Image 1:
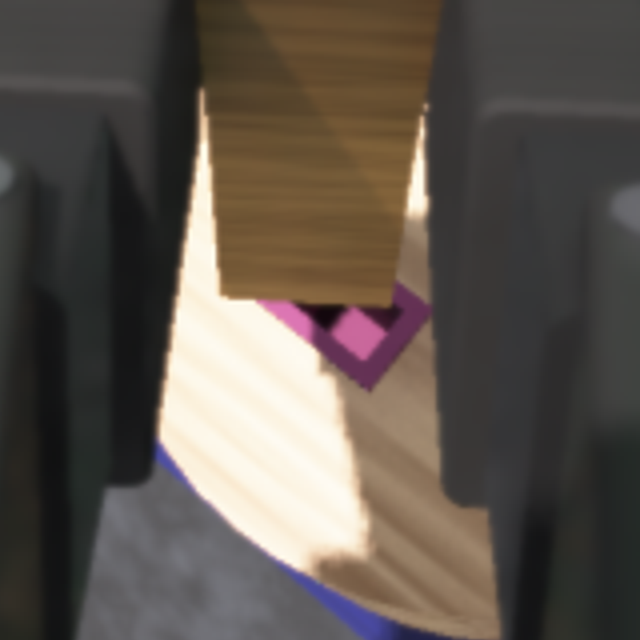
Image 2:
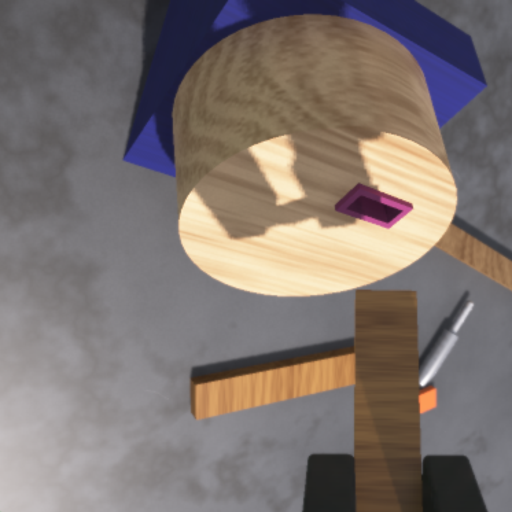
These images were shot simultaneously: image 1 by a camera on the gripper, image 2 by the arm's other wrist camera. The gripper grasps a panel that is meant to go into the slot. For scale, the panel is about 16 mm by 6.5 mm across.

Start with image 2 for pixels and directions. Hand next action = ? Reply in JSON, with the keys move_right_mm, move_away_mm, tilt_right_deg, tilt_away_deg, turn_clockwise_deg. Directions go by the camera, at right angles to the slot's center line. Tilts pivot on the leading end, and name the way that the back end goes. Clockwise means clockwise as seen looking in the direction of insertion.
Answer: {"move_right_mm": 2.1, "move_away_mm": 5.7, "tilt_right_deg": 10, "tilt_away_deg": -4, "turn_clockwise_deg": 38}
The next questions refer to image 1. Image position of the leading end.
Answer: (306, 270)
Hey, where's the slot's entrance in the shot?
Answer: (325, 290)
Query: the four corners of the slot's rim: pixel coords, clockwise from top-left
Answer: (288, 220), (404, 310), (363, 361), (248, 269)
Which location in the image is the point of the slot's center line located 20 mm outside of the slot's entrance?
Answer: (296, 245)
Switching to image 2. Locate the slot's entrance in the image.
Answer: (375, 209)
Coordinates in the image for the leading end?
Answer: (385, 294)
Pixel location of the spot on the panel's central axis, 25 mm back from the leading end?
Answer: (386, 385)
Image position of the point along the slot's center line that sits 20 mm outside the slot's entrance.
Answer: (387, 267)
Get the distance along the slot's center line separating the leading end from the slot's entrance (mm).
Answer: 31
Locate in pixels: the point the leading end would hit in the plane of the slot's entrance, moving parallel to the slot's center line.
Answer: (365, 200)
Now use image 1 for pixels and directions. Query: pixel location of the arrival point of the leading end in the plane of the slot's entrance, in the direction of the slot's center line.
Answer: (350, 337)
